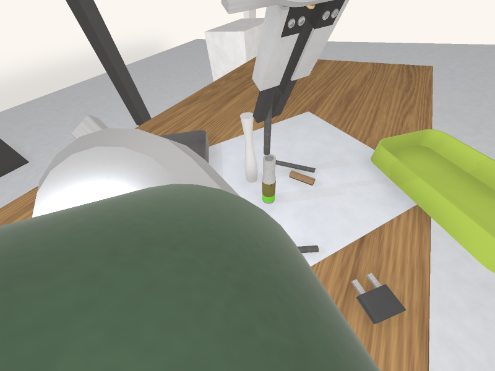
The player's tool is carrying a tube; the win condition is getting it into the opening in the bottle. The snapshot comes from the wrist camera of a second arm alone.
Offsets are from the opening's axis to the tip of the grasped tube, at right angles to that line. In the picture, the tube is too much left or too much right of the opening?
Too much left

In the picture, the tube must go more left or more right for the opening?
More right

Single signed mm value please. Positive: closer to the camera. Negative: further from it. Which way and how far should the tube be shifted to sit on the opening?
7.9

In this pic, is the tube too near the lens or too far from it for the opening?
Too far
